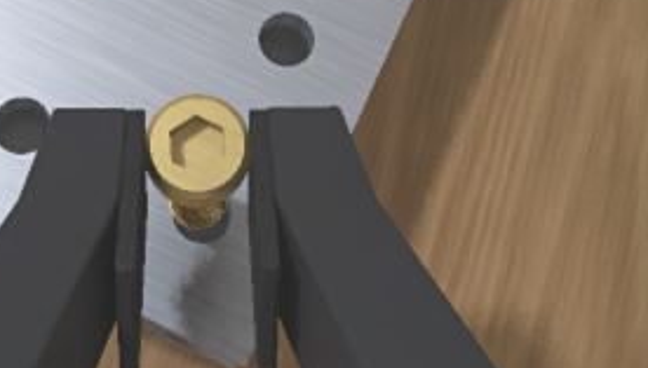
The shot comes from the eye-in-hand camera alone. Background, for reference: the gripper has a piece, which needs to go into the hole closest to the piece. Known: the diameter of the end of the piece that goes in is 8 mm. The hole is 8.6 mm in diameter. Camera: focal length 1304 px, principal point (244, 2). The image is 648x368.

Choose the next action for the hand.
Swing the piece's upper end 3 degrees right, pivoting on its tip. Move the piece 1.0 mm right and 0.7 mm down in the image. Then slide it straight in.
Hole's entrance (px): (202, 213)
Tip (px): (197, 202)
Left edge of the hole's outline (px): (172, 213)
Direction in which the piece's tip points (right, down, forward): [-0.03, 0.32, 0.95]

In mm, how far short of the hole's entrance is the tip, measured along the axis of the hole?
Can't tell exactly from nearly end-on: roughly 0 to 14 mm. A side view would help.
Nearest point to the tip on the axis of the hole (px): (204, 208)
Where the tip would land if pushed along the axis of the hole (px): (195, 208)
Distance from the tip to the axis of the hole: 1.2 mm
